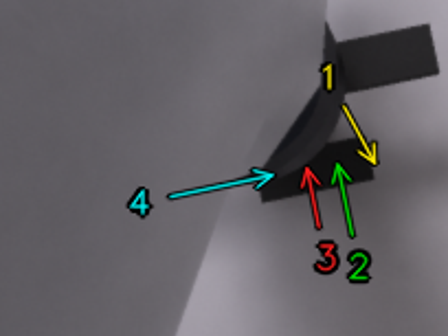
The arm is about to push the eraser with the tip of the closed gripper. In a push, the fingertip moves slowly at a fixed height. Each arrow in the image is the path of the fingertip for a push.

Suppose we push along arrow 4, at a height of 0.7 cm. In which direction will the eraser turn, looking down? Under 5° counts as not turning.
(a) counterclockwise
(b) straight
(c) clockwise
b
